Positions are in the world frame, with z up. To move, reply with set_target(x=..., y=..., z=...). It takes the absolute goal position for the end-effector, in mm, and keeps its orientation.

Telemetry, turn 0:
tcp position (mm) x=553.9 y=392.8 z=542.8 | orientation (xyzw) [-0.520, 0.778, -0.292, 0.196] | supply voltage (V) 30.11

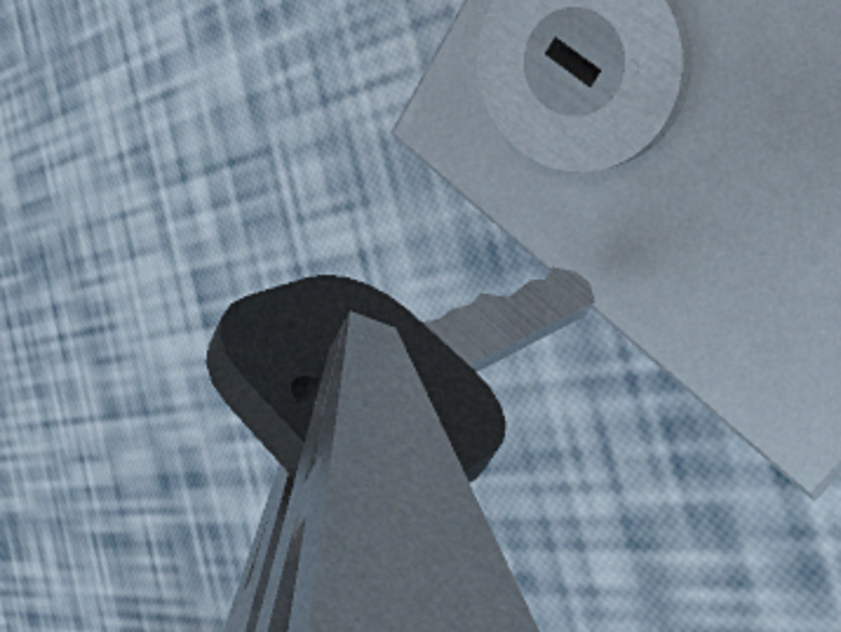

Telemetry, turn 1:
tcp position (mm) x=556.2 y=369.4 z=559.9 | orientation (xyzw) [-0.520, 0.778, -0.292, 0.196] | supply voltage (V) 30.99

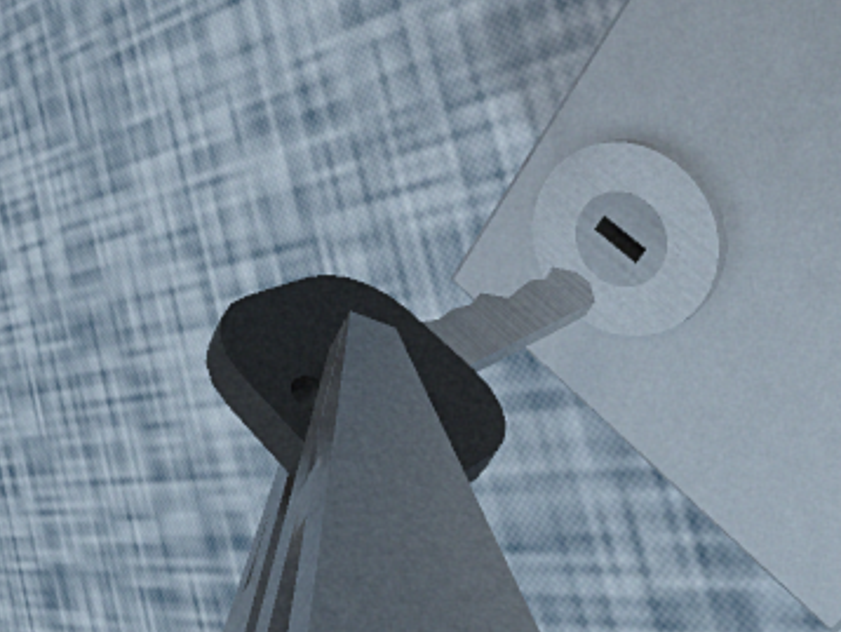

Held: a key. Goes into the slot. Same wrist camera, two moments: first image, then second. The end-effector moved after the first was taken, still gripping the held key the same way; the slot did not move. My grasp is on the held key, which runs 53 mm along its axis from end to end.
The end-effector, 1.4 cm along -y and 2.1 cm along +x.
set_target(x=577.2, y=355.4, z=559.9)
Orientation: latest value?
[-0.520, 0.778, -0.292, 0.196]
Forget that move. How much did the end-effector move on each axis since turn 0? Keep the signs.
x=2.3 y=-23.4 z=17.1
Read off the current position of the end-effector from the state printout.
x=556.2 y=369.4 z=559.9
